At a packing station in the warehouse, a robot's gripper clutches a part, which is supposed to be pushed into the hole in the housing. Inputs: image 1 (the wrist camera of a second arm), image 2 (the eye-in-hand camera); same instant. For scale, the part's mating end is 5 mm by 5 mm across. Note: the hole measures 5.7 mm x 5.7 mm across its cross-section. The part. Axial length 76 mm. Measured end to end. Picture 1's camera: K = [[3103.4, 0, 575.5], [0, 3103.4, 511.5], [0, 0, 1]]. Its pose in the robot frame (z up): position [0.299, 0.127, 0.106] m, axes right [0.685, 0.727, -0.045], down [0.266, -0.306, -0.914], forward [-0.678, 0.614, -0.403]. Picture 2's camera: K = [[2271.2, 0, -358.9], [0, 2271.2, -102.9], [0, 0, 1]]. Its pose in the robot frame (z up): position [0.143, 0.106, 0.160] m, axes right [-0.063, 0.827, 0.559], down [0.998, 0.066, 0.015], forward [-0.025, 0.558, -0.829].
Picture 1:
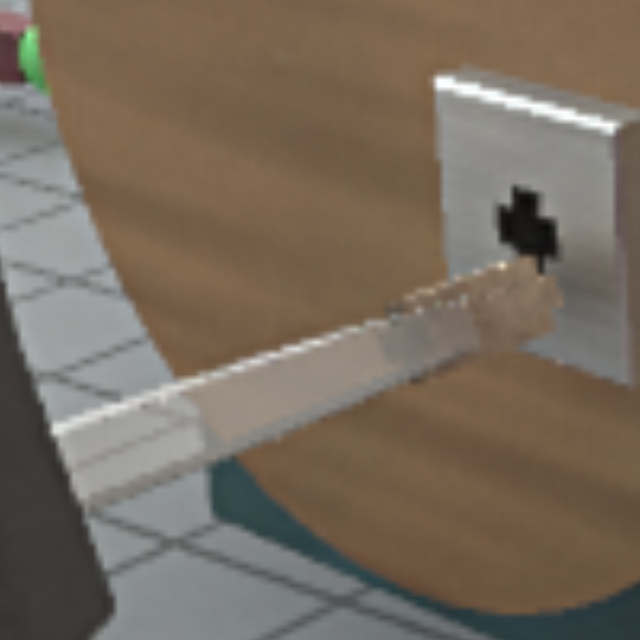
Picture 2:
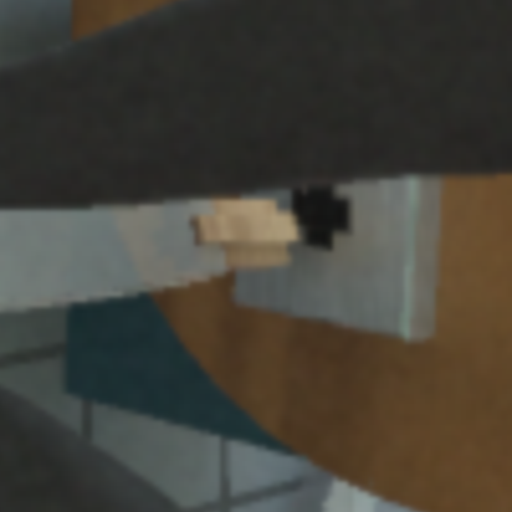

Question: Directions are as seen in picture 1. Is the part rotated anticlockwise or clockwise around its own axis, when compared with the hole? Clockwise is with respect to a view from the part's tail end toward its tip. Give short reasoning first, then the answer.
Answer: Across its tip, its midline runs from (523, 256) to (547, 332)
Matched to the hole, that would run from (533, 256) to (537, 332)
So it's rolled about 22° anticlockwise
=> Anticlockwise
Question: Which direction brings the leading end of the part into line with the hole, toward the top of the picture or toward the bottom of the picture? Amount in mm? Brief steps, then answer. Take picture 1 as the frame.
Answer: Tip at (535, 294), hole at (527, 232)
Gap along the axis ≈ 1.5 mm
Pushed straight in, it lands at (553, 288)
Its miss has a component of 61.4 px toward the bottom of the picture
Scale that way ≈ 15.92 px/mm
Offset = 61.4 / 15.92 = 3.9 mm
=> Up, 3.9 mm
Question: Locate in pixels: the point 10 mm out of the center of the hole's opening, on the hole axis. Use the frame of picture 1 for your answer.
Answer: (406, 273)
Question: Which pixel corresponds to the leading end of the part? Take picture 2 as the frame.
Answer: (273, 234)
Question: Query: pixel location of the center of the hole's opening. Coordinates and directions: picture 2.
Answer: (320, 211)
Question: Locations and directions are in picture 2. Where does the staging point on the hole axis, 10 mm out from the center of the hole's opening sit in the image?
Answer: (233, 213)
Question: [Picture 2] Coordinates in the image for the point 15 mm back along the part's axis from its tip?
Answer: (137, 237)
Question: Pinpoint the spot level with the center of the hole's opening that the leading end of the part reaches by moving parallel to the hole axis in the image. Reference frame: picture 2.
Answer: (286, 233)
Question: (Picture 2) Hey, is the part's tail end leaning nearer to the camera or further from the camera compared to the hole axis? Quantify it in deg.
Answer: Further, 1°
